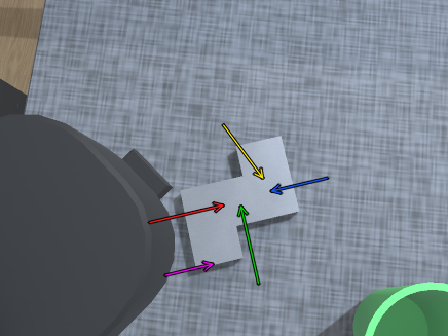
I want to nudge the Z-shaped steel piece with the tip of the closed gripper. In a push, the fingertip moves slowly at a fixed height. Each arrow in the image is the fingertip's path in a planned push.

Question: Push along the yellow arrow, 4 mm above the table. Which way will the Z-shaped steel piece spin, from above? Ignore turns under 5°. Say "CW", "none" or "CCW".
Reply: CW
